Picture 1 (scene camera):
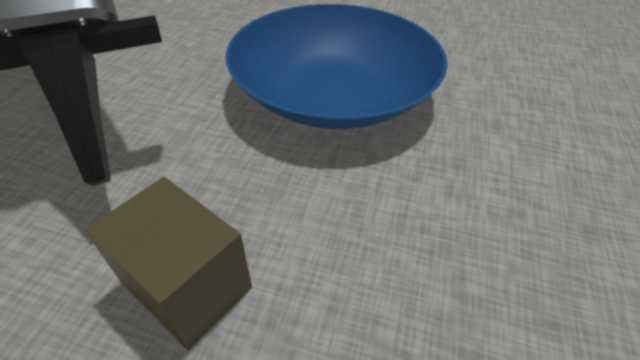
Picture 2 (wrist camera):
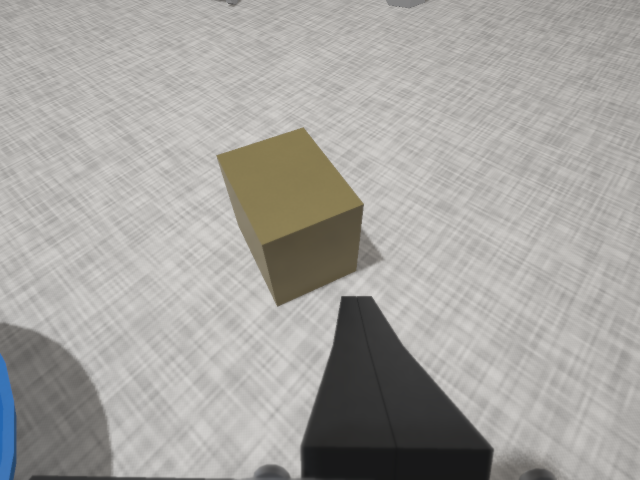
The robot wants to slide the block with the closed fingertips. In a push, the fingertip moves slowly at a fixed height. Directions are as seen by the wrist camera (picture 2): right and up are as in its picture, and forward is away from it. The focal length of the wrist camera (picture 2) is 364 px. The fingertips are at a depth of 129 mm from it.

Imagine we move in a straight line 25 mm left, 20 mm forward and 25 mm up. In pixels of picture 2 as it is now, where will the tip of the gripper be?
(288, 239)

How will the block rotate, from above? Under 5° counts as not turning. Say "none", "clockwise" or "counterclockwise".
clockwise

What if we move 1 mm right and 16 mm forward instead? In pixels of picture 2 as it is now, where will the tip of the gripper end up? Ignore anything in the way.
(355, 304)

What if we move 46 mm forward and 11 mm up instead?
(346, 269)

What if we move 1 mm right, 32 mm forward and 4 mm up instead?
(350, 288)

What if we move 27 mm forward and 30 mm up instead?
(349, 227)
